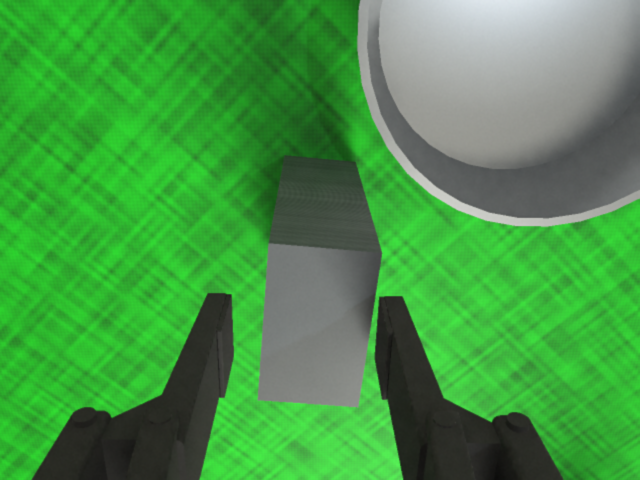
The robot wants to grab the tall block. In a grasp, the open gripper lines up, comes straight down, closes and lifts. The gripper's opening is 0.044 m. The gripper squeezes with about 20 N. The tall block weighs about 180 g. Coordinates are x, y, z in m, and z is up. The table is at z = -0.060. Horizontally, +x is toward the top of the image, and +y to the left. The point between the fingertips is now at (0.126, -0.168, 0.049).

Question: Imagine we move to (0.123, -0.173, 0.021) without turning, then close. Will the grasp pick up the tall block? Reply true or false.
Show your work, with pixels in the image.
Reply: Open fingertips: (257, 290) and (380, 292)
Their height above the table: 0.081 m
Way in: clear.
The fingers overlap it by 0.026 m from their tips.
Width at the pads: 0.034 m
Once gripped, the pads press on it head-on.
Weight: about 180 g
Center of mass: (315, 260), 0.001 m horizontally from the middle of where it's gripped
The pads can hold that.
Answer: true

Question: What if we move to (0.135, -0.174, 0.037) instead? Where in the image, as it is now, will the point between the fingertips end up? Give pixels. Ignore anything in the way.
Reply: (322, 283)

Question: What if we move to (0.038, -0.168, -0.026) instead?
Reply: (308, 399)
